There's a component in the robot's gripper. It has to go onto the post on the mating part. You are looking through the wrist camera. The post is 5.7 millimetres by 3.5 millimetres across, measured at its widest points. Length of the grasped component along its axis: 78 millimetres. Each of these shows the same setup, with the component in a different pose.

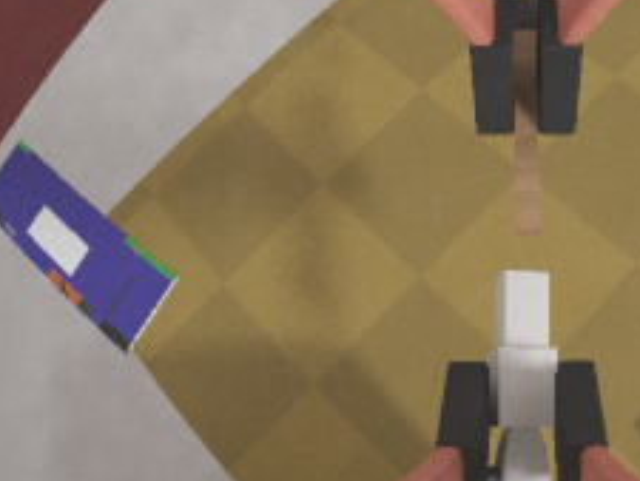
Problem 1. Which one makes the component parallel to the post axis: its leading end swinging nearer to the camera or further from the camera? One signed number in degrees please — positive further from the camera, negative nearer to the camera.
0

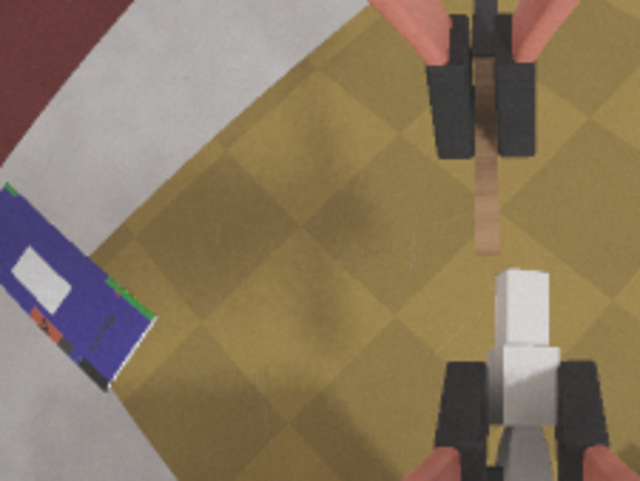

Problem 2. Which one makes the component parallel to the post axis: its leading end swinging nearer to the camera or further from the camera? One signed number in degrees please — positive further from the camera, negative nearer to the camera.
3

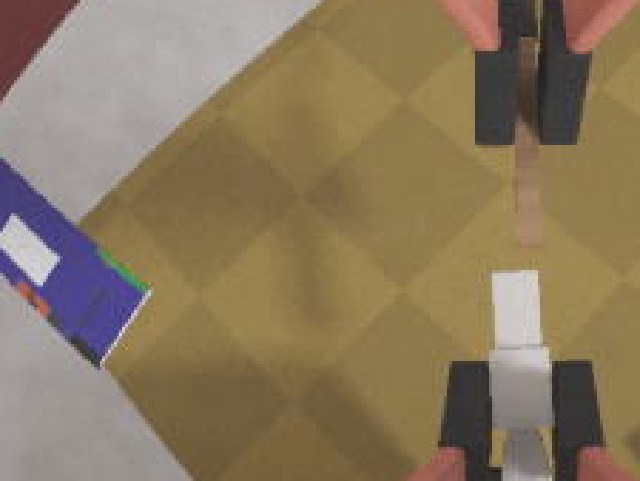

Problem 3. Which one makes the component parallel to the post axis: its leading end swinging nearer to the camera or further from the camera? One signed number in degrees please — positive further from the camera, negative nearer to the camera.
3

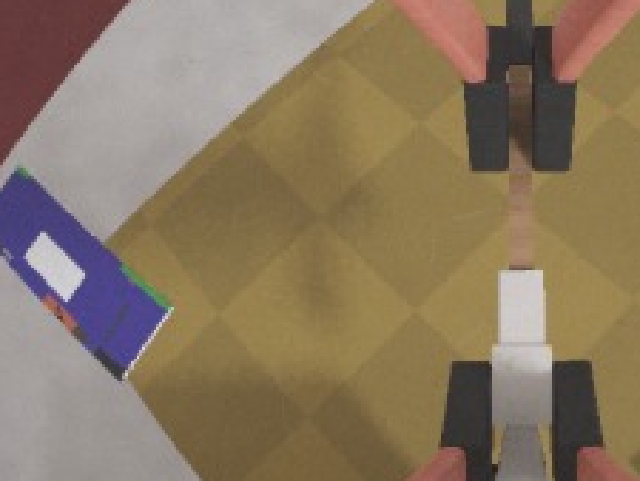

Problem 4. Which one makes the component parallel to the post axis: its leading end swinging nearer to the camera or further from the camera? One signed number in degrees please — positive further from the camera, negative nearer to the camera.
0

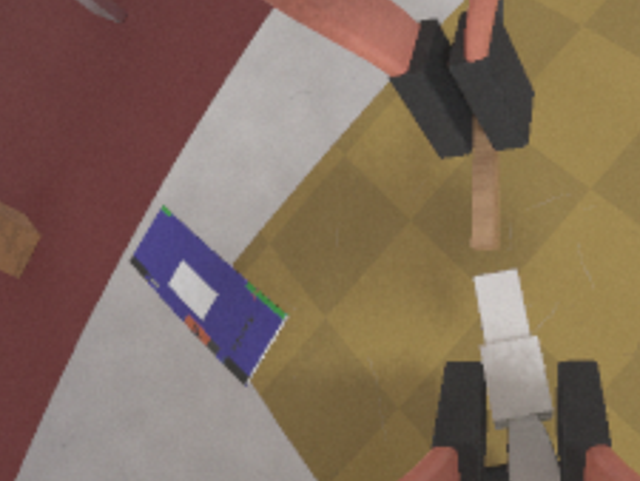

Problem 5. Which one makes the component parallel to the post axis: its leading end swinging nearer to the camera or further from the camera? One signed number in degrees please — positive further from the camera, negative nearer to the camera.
-11
